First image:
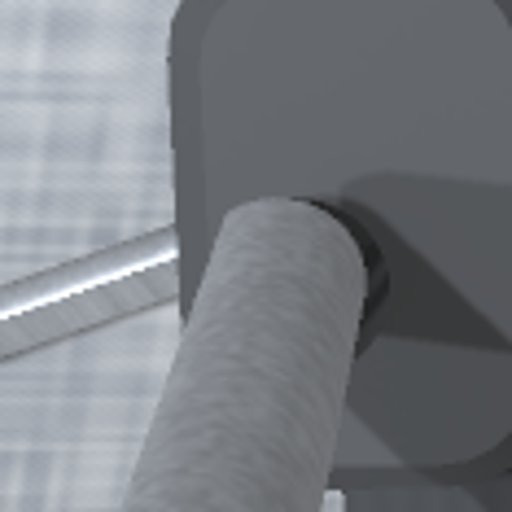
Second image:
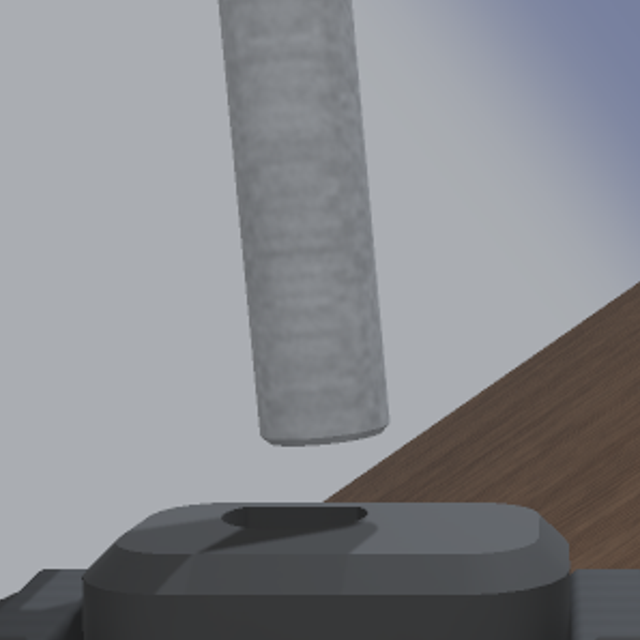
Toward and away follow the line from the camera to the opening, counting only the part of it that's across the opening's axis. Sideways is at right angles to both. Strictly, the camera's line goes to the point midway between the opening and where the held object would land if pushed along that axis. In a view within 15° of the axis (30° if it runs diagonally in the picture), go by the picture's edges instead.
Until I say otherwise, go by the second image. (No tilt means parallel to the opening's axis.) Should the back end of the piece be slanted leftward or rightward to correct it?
It should be slanted rightward.
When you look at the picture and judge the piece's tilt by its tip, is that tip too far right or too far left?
The tip is too far right.
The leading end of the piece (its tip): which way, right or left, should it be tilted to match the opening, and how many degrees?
Left, 5°
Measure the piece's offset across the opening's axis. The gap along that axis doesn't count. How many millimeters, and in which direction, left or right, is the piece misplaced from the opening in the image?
2.7 mm, right
